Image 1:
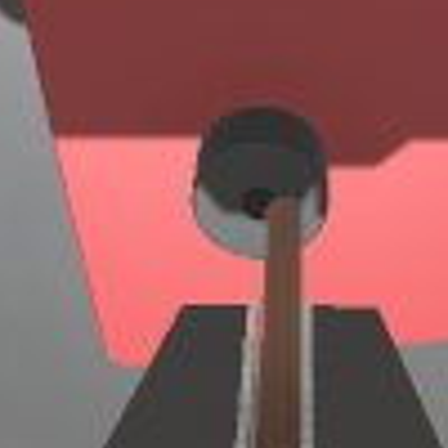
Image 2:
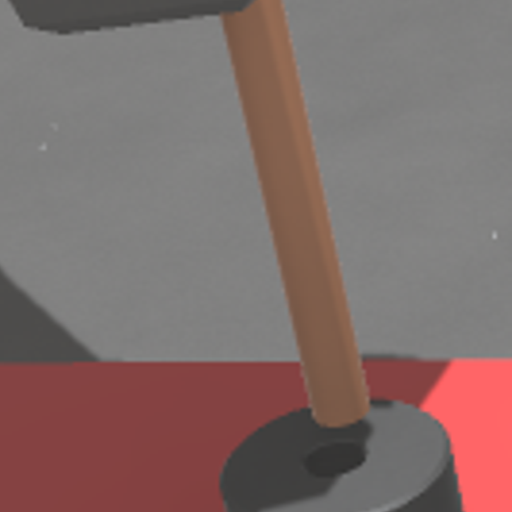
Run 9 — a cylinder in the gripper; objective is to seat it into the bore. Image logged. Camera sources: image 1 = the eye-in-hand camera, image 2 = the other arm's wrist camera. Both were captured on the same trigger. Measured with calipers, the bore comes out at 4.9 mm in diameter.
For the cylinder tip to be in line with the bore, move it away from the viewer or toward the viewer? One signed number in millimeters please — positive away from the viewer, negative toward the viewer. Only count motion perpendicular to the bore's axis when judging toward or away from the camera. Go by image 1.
0.5
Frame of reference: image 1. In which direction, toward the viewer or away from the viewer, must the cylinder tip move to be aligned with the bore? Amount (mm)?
0.5 mm away
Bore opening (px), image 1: (259, 204)
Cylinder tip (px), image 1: (285, 211)
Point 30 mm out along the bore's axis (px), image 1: (250, 349)
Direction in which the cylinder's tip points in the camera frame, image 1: [0.03, -0.42, 0.91]
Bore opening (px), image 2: (334, 457)
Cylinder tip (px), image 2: (341, 410)
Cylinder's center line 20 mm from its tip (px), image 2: (290, 180)
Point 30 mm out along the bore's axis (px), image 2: (253, 102)
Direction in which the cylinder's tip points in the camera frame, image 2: [0.10, 0.82, 0.57]
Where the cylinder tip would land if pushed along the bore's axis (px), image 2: (346, 433)
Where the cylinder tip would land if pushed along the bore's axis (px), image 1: (285, 202)
